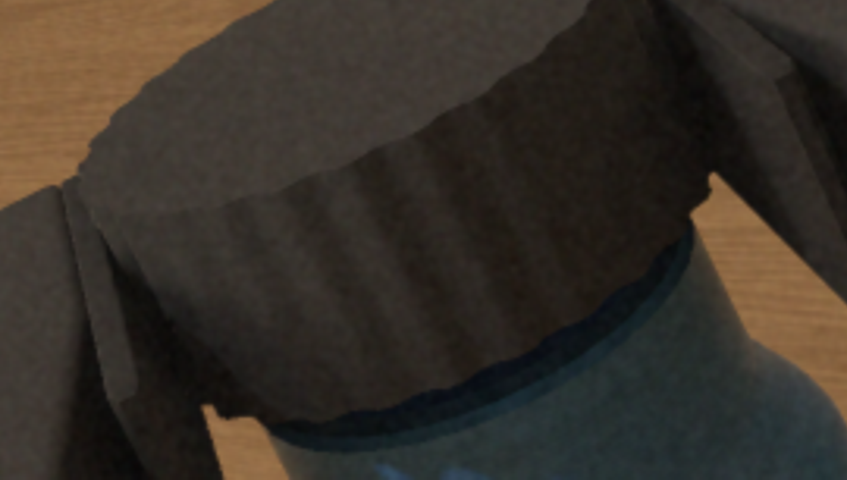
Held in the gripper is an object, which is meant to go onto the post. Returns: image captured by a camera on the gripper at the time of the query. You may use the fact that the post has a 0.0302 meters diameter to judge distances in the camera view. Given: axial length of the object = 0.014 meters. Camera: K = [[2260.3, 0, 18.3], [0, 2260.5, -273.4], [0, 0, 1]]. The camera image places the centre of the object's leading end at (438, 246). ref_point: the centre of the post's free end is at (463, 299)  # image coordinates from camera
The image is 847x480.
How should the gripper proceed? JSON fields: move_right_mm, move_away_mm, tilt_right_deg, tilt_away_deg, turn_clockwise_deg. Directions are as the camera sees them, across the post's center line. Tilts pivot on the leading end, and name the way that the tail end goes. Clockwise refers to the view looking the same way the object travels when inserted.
{"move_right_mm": 0.0, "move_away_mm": -0.2, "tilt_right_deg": 0, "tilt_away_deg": 0, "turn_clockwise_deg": 0}
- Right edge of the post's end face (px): (671, 201)
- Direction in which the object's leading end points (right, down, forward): [0.45, 0.89, 0.11]
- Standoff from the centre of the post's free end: 3.8 mm
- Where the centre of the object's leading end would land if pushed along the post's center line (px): (463, 297)
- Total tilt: 0°
